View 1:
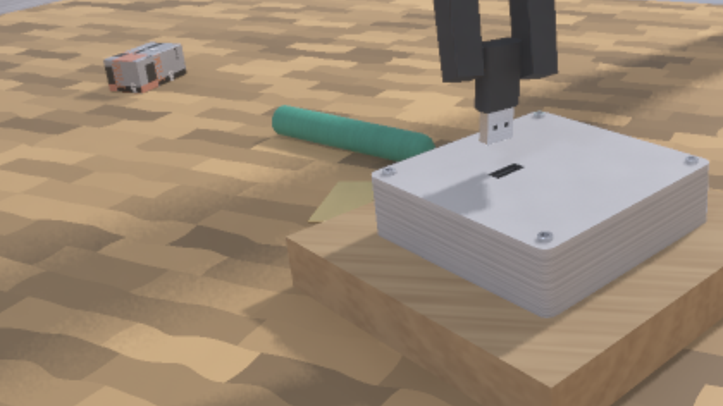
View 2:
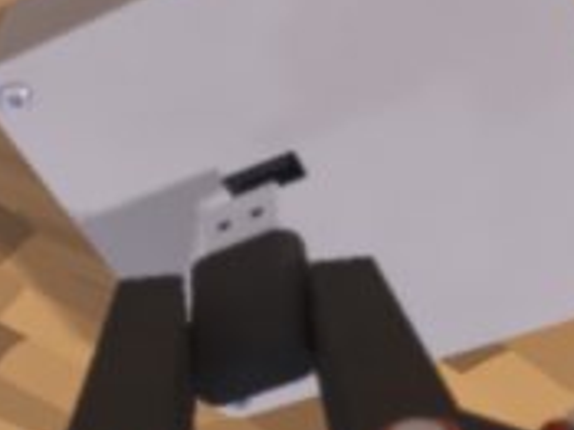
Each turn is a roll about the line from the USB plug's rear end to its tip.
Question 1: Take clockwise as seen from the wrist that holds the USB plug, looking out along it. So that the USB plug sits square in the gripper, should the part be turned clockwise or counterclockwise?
Clockwise

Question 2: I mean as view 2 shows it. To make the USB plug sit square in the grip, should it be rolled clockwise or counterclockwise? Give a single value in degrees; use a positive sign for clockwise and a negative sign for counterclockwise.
23

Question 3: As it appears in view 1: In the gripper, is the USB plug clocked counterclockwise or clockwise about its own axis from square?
Counterclockwise

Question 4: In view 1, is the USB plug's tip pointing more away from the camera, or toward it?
Away

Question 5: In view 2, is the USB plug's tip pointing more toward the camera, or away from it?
Away

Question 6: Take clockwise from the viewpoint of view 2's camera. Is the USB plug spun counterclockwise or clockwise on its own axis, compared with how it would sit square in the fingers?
Counterclockwise
